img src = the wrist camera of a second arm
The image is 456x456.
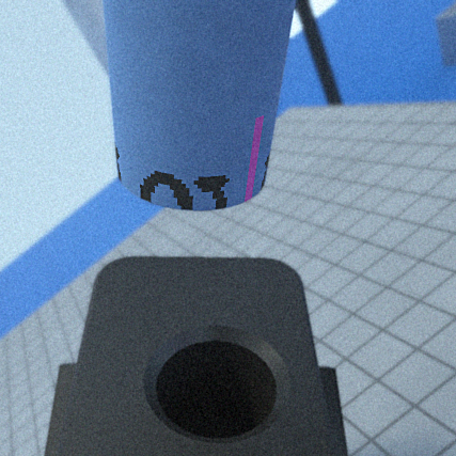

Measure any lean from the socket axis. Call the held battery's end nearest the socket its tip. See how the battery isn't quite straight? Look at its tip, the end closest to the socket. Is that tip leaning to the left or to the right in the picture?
Left
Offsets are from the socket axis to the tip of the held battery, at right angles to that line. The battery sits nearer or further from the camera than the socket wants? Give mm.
Further, 5 mm.
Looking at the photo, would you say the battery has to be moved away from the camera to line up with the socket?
No
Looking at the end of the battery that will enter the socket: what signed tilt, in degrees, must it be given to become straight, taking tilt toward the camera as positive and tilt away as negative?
-3.5°
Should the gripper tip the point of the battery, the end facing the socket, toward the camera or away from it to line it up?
Away from it
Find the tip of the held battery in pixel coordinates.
(191, 175)
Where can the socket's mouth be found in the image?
(216, 378)
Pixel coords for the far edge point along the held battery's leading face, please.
(194, 143)
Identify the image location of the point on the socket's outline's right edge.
(278, 380)
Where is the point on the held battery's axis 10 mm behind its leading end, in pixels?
(196, 52)
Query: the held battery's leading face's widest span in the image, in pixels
148 px
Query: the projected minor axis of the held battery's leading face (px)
70 px
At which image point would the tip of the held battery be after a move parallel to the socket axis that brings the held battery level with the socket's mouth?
(192, 347)
